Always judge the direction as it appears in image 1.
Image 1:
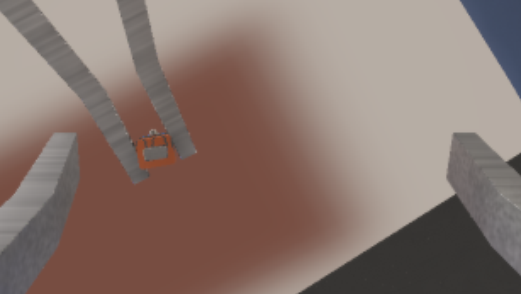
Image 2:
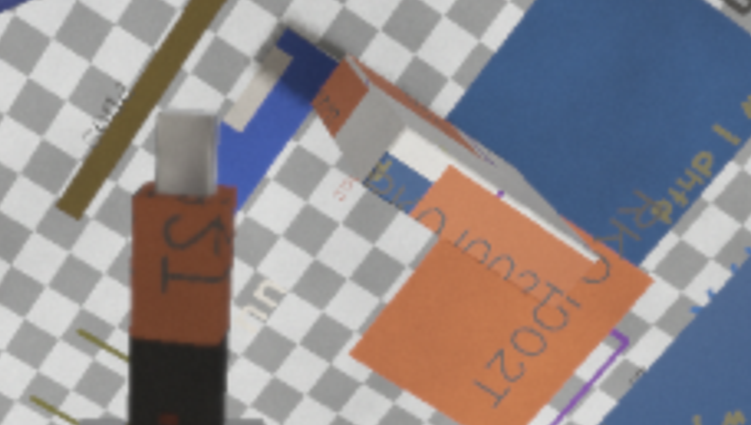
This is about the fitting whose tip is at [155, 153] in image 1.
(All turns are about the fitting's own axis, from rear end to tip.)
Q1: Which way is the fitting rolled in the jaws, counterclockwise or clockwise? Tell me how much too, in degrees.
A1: clockwise, 18 degrees
